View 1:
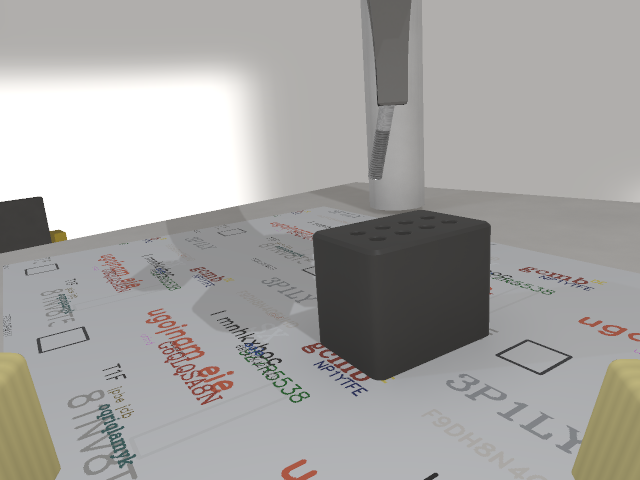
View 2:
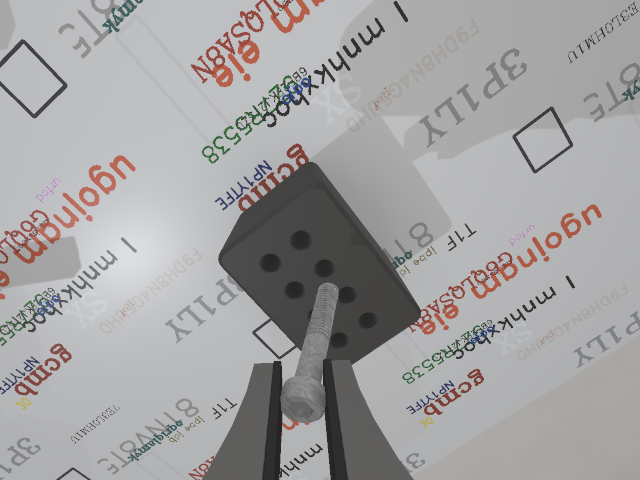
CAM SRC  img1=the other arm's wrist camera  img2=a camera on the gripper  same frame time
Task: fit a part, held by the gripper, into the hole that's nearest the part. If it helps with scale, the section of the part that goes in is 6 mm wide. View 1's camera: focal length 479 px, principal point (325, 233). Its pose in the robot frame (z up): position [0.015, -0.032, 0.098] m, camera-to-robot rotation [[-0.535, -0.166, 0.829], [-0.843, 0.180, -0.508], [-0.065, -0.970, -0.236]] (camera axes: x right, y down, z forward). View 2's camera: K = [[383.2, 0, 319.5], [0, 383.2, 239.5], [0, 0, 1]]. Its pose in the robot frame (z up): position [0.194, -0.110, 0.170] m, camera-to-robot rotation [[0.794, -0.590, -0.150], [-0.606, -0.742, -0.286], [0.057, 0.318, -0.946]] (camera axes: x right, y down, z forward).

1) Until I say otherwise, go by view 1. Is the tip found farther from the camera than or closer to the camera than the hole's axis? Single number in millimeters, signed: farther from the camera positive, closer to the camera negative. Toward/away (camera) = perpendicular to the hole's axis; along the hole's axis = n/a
-0.4
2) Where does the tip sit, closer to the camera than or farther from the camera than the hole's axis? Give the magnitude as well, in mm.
0.4 mm closer
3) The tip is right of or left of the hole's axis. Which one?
Left
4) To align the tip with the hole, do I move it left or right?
Right
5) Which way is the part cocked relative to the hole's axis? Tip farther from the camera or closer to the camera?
Farther
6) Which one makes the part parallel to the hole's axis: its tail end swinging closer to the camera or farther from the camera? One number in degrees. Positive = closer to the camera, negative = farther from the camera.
-13
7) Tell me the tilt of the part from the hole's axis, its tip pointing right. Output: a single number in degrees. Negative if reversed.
-11
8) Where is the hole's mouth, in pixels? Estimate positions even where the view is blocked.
(382, 227)
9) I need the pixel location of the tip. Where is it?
(374, 177)
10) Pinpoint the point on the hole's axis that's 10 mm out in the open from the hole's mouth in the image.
(381, 204)
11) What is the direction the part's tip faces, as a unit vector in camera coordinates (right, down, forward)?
[-0.11, 0.88, 0.46]
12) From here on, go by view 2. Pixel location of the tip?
(328, 290)
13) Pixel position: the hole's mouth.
(324, 269)
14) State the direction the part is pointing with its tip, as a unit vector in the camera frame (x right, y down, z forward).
[0.16, -0.49, 0.86]
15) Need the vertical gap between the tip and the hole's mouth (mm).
21.3
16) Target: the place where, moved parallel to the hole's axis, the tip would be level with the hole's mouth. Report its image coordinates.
(323, 262)
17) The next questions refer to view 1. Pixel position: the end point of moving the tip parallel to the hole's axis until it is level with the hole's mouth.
(376, 227)
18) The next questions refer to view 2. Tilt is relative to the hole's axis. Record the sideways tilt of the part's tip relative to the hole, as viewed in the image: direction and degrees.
Right, 14°
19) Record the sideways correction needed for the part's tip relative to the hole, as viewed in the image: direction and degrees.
Left, 14°
